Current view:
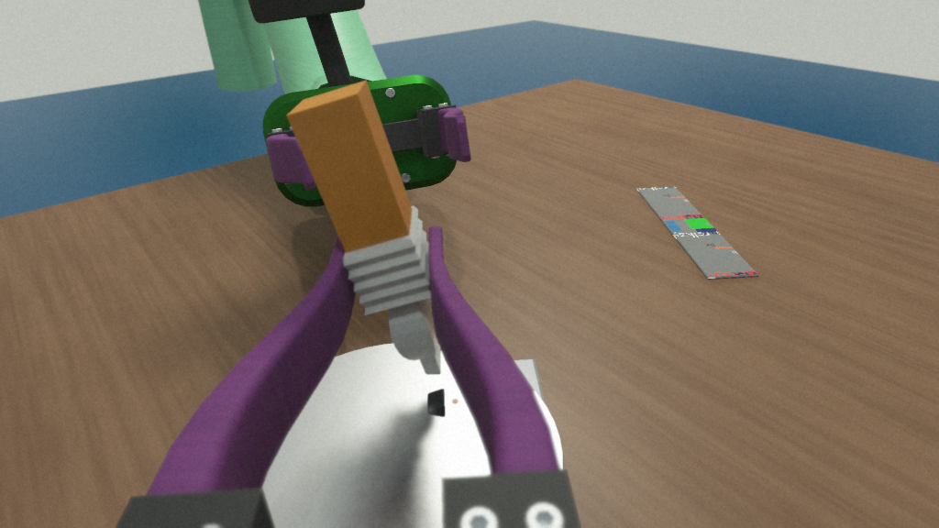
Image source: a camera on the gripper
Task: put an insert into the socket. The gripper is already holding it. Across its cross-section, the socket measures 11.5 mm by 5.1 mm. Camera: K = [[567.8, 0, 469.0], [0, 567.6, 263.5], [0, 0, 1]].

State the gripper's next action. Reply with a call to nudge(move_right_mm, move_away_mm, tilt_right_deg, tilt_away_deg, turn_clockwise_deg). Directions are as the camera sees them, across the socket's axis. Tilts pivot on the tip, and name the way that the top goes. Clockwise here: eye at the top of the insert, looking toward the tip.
nudge(0.1, -5.6, 14, -5, 0)
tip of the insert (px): (433, 364)
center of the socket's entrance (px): (436, 402)
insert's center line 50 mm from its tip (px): (371, 206)
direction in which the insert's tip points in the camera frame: [0.27, 0.85, 0.45]
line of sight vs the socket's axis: 45°
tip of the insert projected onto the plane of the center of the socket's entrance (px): (435, 388)
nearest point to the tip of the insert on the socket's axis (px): (434, 378)
